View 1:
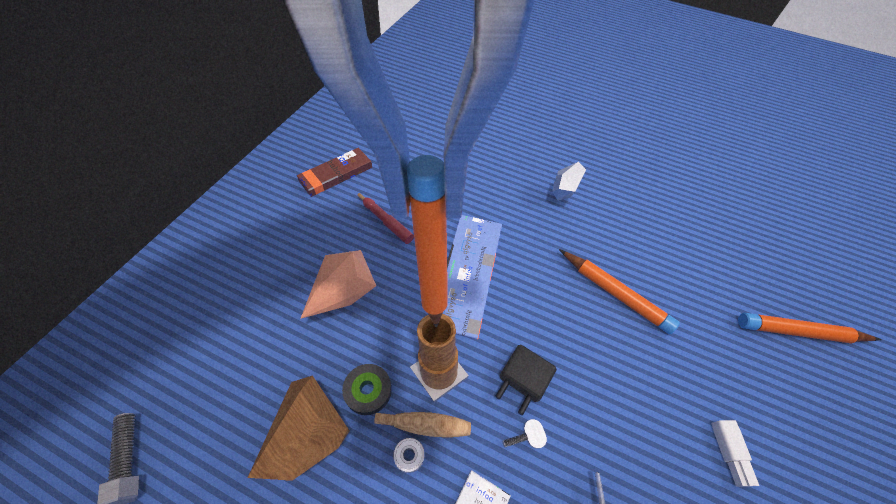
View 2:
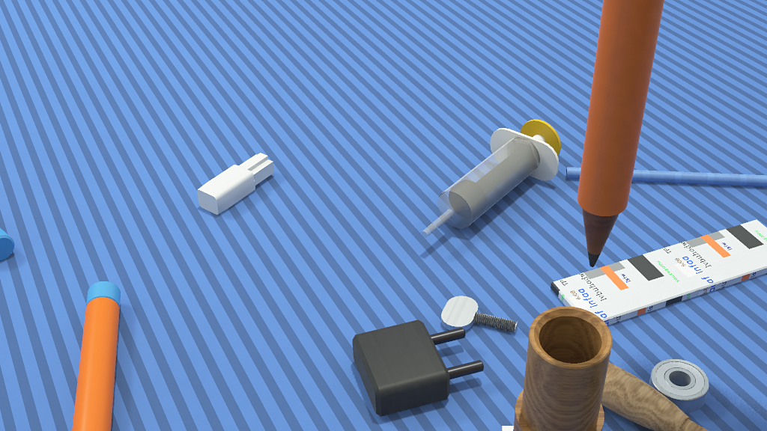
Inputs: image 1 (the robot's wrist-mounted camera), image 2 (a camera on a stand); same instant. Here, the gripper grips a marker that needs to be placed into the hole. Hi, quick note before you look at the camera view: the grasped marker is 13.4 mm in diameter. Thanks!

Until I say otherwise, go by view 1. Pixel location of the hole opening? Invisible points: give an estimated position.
(436, 329)
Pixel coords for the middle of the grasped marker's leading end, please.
(436, 326)
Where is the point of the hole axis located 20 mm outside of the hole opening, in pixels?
(435, 313)
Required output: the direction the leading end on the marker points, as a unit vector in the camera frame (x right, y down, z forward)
[0.01, 0.61, 0.79]
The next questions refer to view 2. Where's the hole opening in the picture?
(570, 335)
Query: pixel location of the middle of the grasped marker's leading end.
(592, 265)
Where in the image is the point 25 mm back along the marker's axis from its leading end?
(602, 200)
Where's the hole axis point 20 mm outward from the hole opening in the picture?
(577, 289)
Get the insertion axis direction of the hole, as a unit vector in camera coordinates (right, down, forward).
[0.04, 0.74, 0.67]
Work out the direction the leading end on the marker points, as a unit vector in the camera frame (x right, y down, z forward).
[0.04, 0.74, 0.67]
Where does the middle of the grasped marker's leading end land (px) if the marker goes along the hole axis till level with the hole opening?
(584, 315)
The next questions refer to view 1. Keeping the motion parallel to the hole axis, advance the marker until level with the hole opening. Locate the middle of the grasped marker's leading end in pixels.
(437, 343)
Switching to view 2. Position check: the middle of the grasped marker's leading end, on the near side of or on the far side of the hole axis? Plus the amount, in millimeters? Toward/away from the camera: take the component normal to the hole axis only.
far side, 8.8 mm
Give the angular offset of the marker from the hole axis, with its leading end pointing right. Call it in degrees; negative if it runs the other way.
0
